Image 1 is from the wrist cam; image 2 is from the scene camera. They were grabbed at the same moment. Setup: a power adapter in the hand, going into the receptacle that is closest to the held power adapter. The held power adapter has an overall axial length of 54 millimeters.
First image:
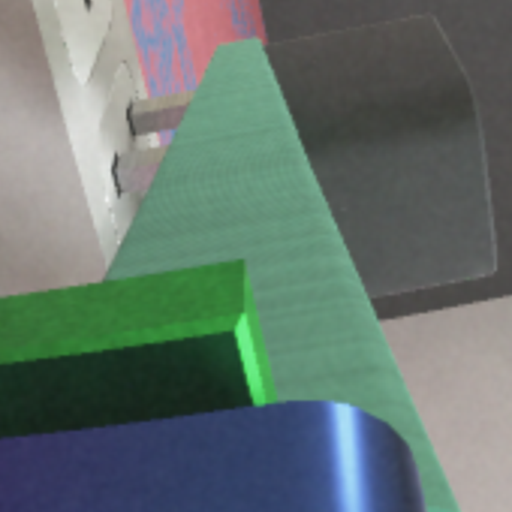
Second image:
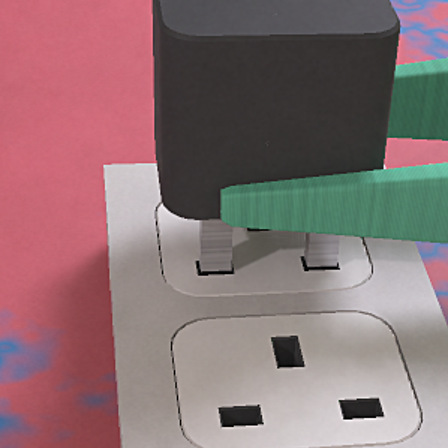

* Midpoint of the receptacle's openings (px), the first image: (138, 197)
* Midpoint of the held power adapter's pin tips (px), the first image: (139, 196)
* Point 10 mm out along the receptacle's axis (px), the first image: (197, 186)
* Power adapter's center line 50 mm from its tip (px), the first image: (438, 141)
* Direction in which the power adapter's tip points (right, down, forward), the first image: [-0.98, 0.19, 0.07]
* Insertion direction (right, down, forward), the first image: [-0.98, 0.18, 0.07]
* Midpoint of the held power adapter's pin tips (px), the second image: (262, 238)
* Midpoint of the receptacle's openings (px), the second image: (261, 238)
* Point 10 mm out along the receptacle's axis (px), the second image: (263, 199)
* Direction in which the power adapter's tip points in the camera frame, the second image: [-0.06, 0.76, 0.65]
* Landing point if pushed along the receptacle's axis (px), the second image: (262, 239)
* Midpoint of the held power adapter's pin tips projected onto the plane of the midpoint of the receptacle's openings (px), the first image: (138, 196)
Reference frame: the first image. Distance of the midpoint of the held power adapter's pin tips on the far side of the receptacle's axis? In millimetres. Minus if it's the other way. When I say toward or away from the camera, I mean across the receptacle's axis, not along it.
-0.1
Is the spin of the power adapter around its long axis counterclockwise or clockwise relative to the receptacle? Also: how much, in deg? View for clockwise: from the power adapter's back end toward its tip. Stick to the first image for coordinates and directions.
0 degrees
